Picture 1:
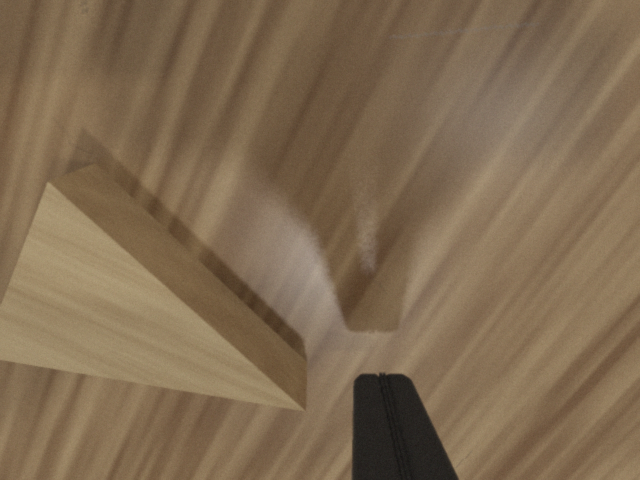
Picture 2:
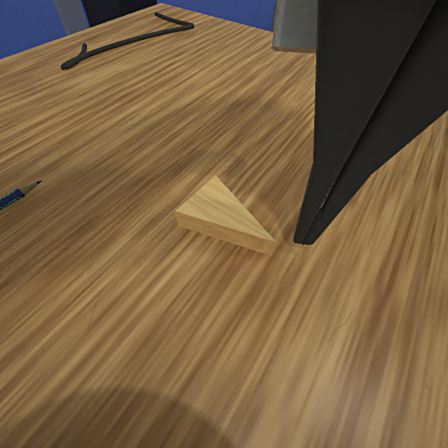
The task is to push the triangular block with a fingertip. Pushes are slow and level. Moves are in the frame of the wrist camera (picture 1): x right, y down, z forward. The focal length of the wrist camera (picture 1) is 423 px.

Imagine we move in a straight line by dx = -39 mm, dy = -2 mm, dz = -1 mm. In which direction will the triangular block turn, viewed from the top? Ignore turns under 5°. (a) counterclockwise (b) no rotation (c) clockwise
c

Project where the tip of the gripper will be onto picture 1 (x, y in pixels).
(211, 373)

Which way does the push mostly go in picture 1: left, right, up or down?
left

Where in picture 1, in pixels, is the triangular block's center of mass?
(136, 304)
